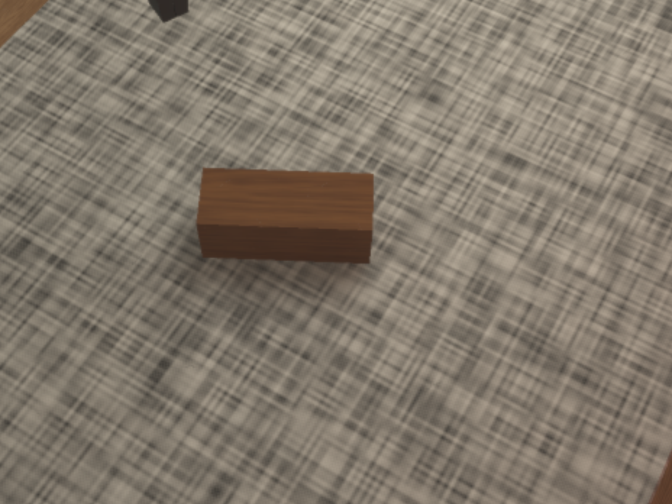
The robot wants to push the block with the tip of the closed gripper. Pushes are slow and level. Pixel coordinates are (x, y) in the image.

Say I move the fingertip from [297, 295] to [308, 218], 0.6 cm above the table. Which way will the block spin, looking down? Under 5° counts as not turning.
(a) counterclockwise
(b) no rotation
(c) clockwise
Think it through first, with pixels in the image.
In the image, it goes mostly up.
The center of mass is at [287, 216]. Projected to the push's height, it's at [287, 228].
The push's line passes right of the center of mass.
Pushing up, right of the center of mass, turns it counterclockwise.
Answer: a
